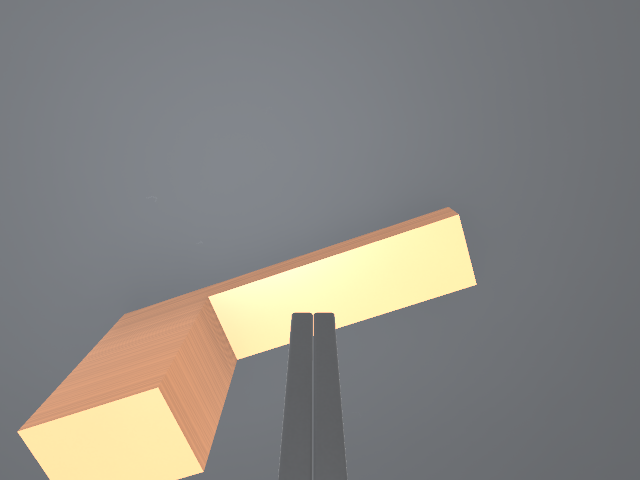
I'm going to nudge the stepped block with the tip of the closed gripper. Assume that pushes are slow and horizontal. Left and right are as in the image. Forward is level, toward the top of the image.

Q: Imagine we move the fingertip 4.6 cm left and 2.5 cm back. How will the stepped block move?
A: It slides along with almost no turn.
